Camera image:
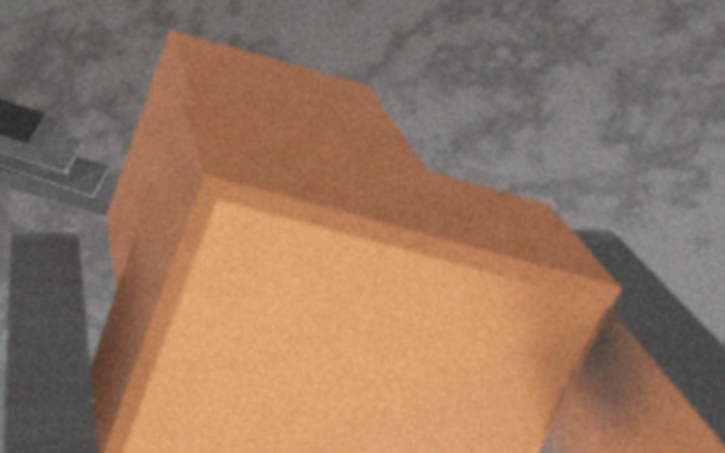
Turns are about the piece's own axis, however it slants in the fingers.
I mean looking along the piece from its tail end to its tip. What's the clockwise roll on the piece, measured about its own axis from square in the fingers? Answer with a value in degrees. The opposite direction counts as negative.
16

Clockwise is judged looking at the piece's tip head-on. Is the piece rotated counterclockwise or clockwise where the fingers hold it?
Counterclockwise
